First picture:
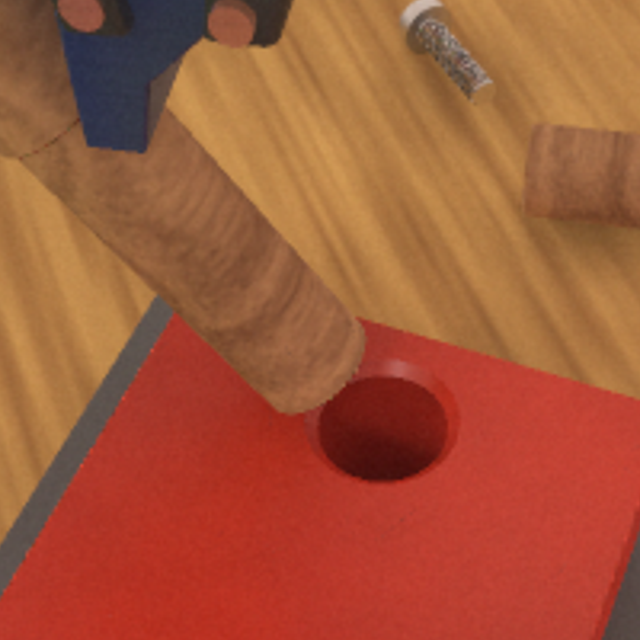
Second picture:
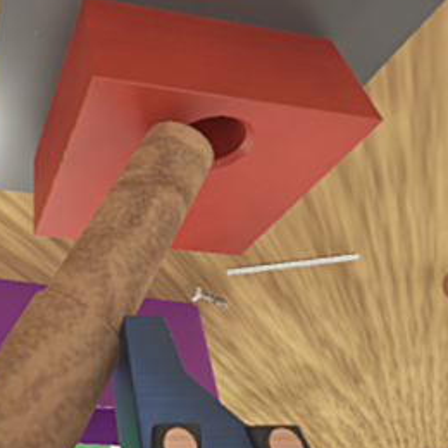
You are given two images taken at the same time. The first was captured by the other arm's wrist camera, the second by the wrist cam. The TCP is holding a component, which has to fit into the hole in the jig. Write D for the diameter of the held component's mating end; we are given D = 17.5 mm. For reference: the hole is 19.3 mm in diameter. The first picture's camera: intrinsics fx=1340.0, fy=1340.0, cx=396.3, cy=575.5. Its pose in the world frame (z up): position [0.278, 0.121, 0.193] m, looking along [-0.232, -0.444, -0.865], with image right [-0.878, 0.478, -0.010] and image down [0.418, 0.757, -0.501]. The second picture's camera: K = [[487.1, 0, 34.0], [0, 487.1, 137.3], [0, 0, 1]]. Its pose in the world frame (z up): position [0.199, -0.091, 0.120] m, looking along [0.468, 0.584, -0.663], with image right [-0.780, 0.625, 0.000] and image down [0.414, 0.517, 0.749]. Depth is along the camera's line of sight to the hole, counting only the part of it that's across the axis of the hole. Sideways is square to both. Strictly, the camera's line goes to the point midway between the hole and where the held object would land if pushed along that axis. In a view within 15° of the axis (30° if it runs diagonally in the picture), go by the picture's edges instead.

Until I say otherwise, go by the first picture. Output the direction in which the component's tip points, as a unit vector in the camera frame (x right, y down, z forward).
[0.54, 0.50, 0.68]
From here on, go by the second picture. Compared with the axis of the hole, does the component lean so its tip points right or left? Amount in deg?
30° right
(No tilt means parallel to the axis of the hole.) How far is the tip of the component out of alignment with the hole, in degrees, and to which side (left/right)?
30 degrees, right
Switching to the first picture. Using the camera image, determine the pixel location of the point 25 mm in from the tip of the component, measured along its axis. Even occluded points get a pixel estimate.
[210, 254]
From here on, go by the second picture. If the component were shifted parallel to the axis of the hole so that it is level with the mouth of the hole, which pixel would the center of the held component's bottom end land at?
[176, 133]
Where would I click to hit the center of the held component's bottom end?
[180, 146]
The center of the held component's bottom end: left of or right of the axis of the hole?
left
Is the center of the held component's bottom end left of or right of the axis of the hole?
left
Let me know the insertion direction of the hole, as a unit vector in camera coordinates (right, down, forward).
[0.00, -0.75, 0.66]
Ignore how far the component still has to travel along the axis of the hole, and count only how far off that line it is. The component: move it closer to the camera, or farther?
Farther
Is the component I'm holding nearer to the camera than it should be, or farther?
It's nearer than it should be.
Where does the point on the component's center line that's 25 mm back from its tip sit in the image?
[139, 217]
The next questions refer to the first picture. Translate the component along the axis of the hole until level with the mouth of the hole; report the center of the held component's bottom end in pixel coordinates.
[321, 386]
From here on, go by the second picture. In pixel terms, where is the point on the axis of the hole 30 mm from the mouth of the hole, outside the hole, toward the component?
[242, 244]
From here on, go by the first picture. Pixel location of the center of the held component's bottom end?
[319, 368]
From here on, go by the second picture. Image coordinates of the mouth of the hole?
[210, 145]
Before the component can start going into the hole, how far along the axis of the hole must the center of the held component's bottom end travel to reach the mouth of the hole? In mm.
4.4 mm
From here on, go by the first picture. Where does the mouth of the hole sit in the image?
[382, 420]
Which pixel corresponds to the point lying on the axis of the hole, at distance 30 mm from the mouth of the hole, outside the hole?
[378, 278]
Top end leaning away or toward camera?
away
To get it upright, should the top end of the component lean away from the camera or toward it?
toward
